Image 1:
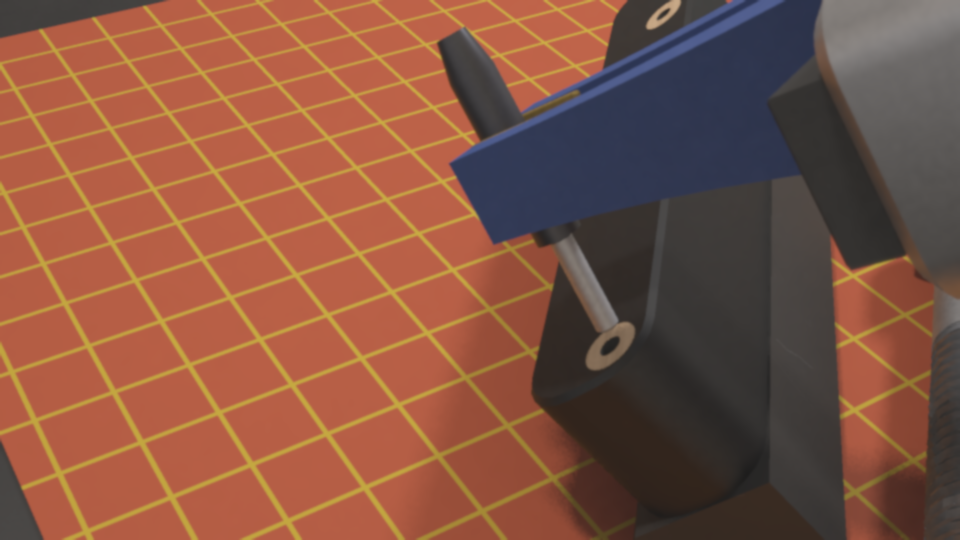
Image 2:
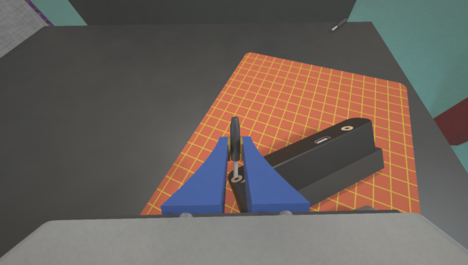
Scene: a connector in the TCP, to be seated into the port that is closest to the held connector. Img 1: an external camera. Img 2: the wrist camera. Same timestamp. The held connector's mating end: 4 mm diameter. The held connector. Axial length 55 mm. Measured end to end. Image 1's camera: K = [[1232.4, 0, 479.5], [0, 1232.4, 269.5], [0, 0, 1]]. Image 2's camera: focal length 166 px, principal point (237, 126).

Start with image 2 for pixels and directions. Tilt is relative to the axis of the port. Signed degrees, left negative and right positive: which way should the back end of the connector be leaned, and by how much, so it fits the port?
-17°
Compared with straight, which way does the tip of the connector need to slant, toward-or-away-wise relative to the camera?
Toward the camera
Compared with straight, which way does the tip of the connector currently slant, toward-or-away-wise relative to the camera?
Away from the camera
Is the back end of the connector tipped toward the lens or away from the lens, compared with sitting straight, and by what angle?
Toward the lens, 7°
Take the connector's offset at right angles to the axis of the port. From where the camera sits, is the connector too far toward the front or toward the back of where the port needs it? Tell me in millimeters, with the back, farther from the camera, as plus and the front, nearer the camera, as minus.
-2.4 mm
